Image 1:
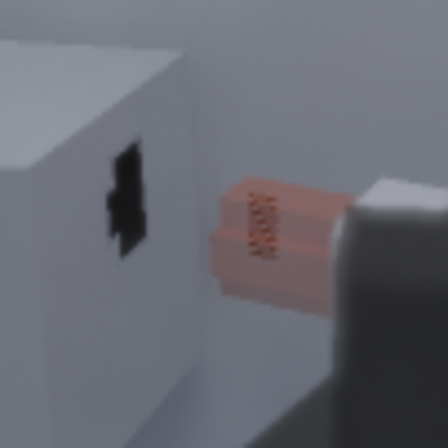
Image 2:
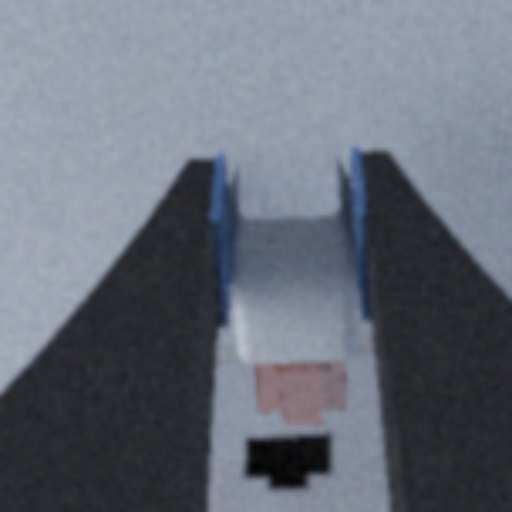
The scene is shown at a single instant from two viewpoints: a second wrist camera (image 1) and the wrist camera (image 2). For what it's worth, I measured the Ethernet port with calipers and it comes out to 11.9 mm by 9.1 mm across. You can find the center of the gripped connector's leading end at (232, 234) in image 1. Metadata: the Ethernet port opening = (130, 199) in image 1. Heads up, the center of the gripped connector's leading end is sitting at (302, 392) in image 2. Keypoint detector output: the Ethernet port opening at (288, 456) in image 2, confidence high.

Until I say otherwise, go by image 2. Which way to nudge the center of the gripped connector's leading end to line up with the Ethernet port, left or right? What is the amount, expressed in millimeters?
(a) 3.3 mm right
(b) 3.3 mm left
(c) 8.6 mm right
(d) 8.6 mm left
b
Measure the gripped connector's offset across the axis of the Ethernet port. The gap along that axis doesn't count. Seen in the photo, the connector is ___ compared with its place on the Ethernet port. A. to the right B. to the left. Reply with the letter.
A
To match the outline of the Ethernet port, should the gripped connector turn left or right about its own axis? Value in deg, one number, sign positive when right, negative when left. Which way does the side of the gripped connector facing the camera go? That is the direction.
-2
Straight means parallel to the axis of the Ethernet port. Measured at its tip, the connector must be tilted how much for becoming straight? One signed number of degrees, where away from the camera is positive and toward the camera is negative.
-6°
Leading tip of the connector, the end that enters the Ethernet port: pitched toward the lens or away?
Away
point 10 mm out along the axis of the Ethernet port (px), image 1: (213, 205)
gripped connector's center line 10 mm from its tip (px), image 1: (314, 251)
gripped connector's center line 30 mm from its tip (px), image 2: (292, 236)
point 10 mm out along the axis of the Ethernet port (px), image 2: (279, 405)
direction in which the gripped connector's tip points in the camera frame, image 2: [0.06, 0.79, 0.61]
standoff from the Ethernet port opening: 12.0 mm
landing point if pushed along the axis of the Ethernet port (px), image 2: (312, 453)
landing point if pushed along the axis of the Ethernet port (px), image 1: (132, 225)
